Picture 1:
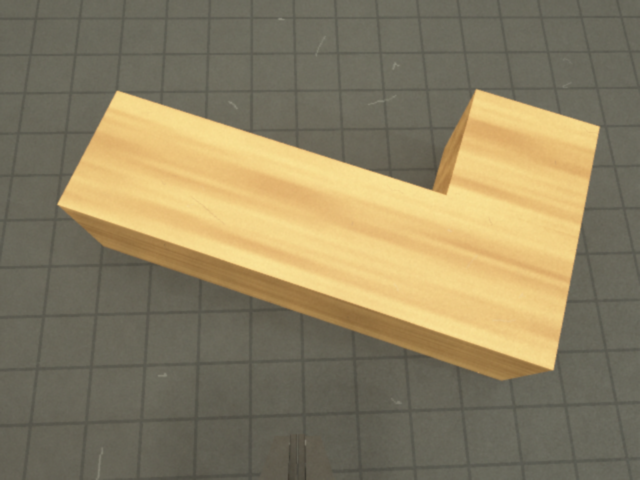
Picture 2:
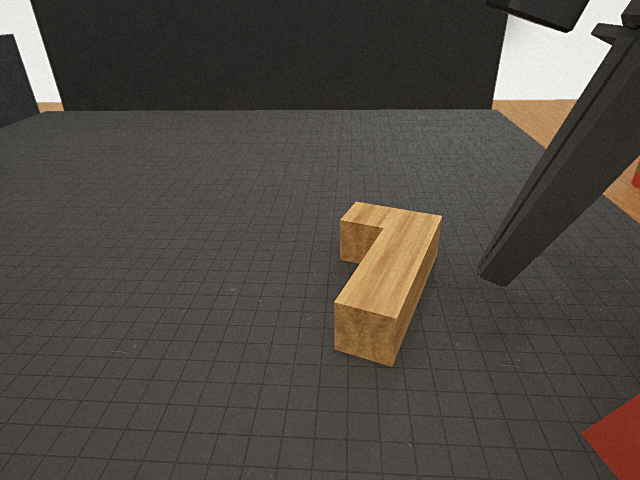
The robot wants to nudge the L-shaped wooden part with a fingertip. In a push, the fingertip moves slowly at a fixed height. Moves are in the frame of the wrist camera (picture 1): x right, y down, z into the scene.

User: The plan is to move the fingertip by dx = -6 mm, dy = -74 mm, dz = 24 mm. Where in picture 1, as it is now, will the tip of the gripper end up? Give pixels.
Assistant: (277, 126)

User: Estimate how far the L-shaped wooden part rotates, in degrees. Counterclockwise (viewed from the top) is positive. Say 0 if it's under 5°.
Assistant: -40

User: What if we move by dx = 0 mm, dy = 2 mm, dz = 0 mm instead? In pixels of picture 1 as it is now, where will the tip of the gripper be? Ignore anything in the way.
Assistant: (297, 479)

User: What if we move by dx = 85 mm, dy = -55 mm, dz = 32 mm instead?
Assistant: (629, 207)
